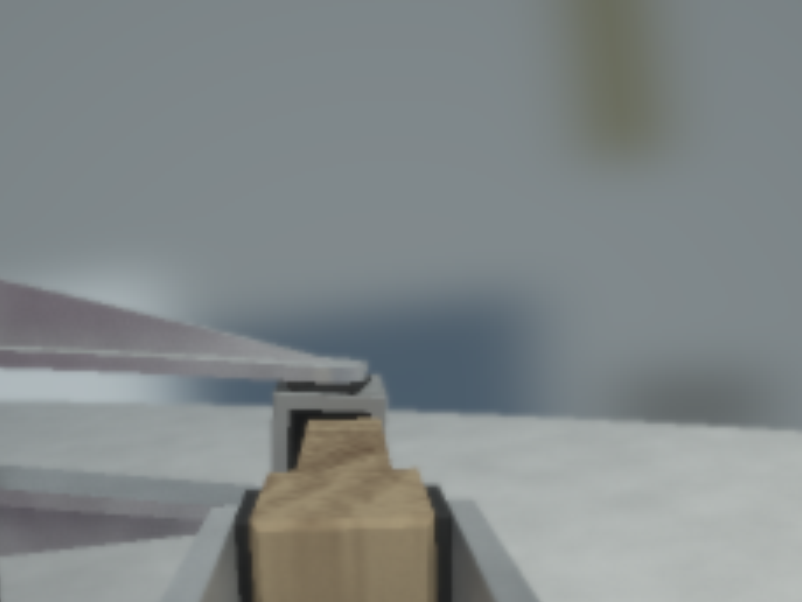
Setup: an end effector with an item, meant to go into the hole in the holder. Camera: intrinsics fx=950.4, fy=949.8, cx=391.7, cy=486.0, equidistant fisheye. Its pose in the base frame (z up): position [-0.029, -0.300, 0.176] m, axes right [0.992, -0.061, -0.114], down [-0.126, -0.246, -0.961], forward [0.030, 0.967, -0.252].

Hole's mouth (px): (328, 450)
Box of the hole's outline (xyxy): [286, 409, 370, 491]
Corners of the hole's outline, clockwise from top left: (288, 409), (370, 412), (366, 491), (286, 488)
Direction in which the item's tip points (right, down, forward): [-0.05, -0.22, 0.97]
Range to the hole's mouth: 20.1 cm

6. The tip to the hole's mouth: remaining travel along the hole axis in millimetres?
Can't tell exactly when looking along the axis: about 0 to 14 mm. A look from the side would help.
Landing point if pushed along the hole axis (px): (345, 454)

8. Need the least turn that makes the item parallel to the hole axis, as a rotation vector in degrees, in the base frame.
[1, 0, 1]

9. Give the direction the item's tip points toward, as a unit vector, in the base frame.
[0.01, 1.00, -0.03]

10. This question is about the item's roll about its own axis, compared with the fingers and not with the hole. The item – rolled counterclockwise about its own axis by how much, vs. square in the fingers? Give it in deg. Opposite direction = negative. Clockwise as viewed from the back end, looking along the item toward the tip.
0

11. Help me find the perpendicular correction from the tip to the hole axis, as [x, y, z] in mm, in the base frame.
[-3.6, 0.0, 1.2]

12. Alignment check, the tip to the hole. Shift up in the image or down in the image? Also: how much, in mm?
Up, 0.8 mm

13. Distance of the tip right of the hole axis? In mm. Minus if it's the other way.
3.7

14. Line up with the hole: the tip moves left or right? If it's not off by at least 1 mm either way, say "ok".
Left

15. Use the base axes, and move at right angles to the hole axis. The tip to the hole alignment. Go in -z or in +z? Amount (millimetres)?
+z, 1.2 mm
